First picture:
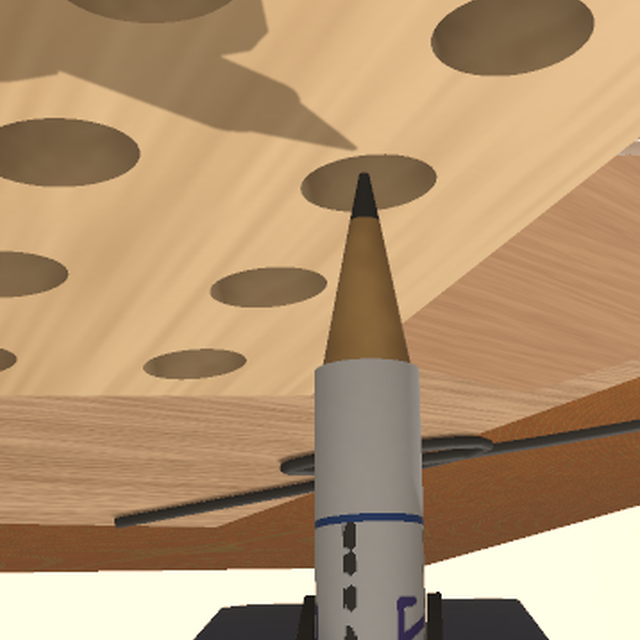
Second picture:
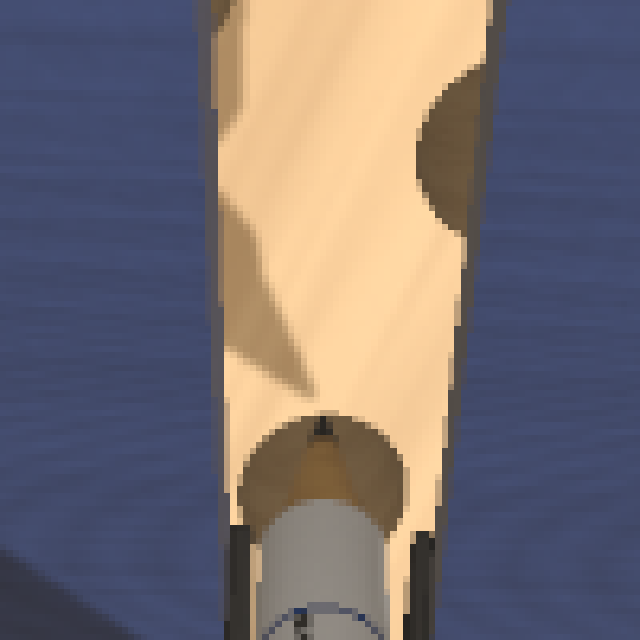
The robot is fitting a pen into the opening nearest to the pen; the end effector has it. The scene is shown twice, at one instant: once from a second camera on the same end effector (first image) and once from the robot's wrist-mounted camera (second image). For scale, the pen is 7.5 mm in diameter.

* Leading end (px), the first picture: (364, 174)
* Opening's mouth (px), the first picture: (369, 184)
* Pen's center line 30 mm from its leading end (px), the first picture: (370, 576)
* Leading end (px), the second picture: (322, 422)
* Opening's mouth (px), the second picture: (322, 494)
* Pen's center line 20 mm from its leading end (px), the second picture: (322, 602)
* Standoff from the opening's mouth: 1.8 mm
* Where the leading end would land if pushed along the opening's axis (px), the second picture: (319, 408)
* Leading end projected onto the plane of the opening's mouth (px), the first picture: (361, 153)
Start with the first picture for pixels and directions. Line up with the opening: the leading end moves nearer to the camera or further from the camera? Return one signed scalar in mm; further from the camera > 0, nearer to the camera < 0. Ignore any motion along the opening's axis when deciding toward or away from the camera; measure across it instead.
5.8
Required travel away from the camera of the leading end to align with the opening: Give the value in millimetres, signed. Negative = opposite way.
5.8
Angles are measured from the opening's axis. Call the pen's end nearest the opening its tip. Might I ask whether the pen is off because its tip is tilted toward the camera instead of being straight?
Yes
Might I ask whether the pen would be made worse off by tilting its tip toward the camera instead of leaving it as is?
Yes
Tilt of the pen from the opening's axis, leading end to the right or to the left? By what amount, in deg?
Right, 6 degrees
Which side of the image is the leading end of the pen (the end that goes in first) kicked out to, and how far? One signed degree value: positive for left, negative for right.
-6°
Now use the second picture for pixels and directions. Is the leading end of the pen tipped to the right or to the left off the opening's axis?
Right
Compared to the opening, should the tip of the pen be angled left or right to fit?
Left.
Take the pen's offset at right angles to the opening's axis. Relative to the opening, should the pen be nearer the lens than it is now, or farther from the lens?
Farther
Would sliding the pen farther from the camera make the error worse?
No
